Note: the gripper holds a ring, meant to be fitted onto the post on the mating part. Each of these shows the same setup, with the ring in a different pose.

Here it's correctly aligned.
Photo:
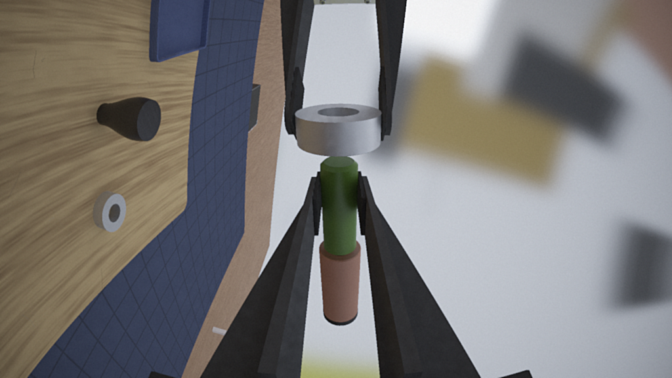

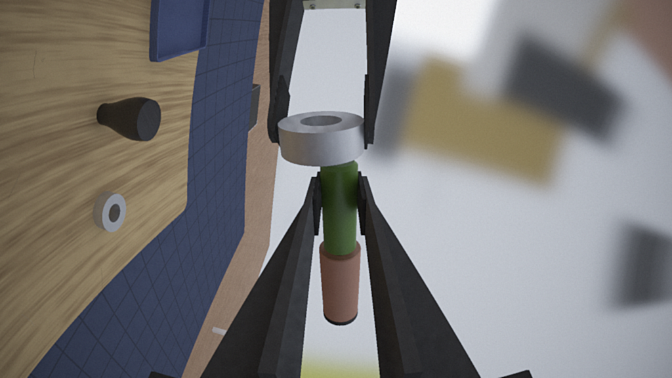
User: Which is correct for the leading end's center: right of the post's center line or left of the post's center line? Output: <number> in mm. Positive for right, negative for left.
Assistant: -8.2

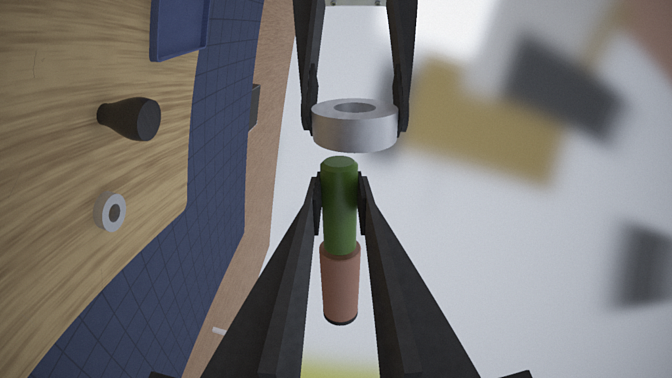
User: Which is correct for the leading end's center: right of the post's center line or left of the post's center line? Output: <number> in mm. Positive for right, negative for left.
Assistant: +8.0

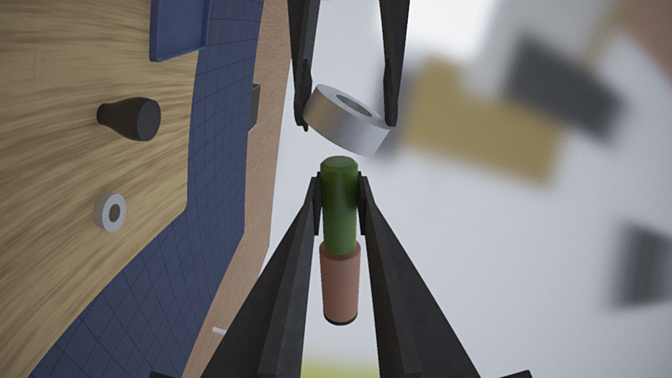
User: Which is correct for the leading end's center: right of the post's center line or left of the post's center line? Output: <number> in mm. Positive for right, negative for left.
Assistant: +0.2

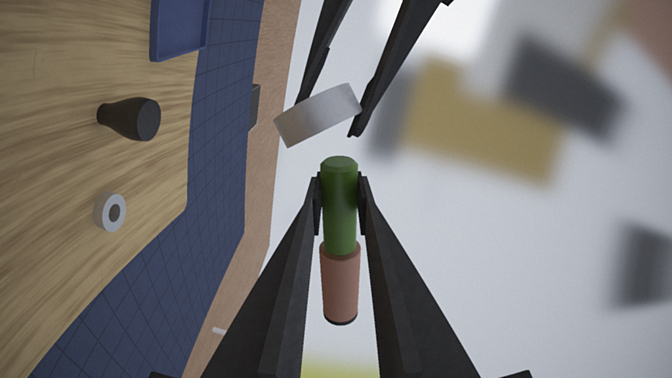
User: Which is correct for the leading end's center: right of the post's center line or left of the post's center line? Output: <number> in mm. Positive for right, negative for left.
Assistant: -6.6

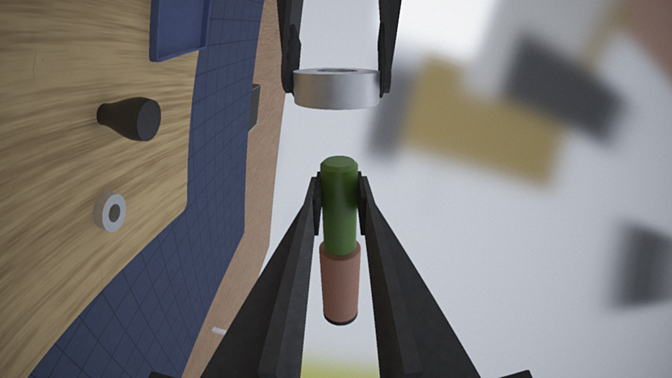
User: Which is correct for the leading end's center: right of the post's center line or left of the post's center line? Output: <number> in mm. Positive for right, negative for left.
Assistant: -0.7

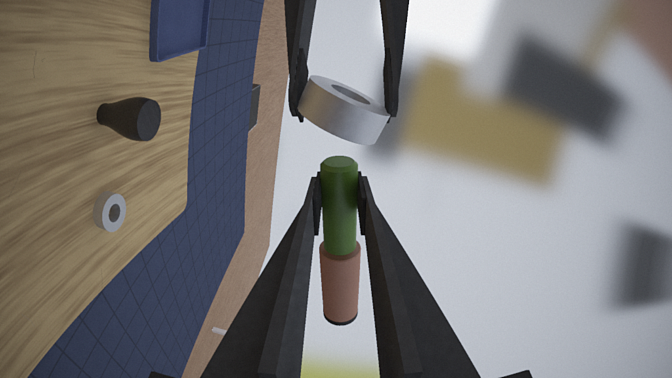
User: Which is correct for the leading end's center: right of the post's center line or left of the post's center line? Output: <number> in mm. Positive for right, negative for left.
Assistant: -0.7

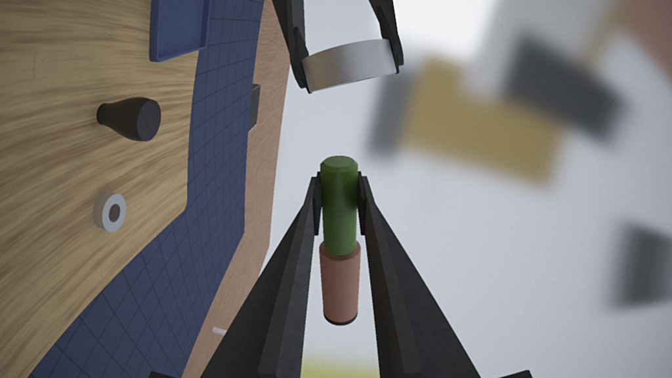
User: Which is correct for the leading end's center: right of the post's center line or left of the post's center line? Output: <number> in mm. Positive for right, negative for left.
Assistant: +7.1
